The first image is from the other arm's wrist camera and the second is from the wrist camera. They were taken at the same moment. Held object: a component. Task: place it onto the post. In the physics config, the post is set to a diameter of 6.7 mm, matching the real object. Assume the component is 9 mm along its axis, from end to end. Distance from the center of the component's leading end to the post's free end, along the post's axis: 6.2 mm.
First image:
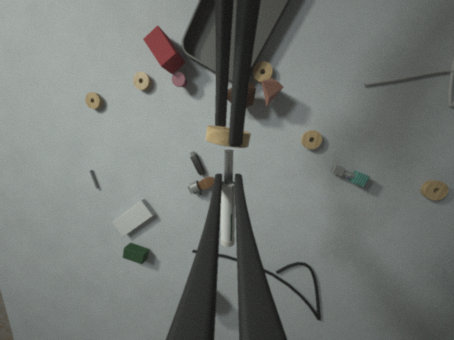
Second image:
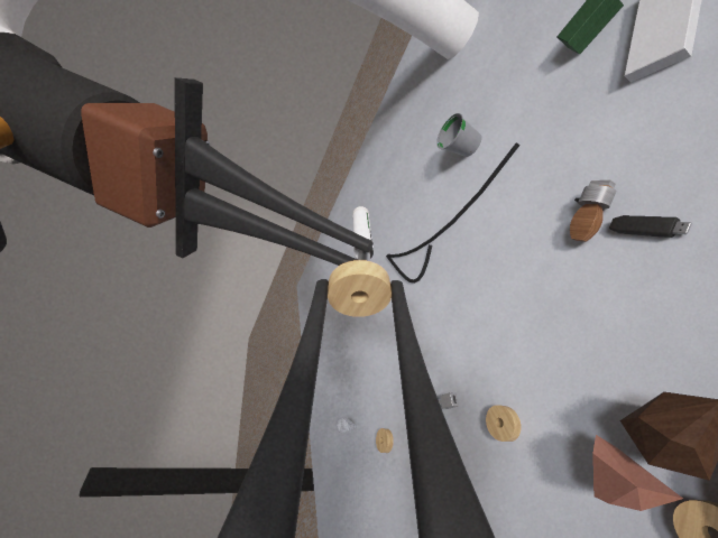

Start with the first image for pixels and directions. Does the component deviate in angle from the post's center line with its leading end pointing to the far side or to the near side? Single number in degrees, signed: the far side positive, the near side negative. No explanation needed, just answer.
-3
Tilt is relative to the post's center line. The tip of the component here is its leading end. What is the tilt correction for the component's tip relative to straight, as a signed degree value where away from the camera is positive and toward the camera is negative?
+3°
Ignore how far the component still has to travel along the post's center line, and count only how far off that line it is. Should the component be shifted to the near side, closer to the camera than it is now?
No
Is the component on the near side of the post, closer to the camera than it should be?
Yes
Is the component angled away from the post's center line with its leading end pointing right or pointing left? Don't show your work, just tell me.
left
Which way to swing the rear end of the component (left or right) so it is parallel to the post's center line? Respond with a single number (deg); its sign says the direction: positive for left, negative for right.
9
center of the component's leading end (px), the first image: (227, 142)
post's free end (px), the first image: (228, 150)
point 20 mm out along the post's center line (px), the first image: (229, 121)
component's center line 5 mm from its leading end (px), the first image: (228, 135)
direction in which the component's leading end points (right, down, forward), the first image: [-0.16, 0.94, 0.29]
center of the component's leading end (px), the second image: (359, 282)
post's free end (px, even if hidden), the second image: (365, 279)
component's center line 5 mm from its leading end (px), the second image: (359, 290)
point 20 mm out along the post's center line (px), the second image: (367, 305)
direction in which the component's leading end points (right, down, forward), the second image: [-0.02, -0.69, 0.72]
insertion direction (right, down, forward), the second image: [-0.02, -0.57, 0.82]
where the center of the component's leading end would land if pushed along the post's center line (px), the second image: (358, 275)
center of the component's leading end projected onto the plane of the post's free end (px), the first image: (226, 151)
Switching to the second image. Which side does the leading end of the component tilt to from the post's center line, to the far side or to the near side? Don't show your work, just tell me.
near side
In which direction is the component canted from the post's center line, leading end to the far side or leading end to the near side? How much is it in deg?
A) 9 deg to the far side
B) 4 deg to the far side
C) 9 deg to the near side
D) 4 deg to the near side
C
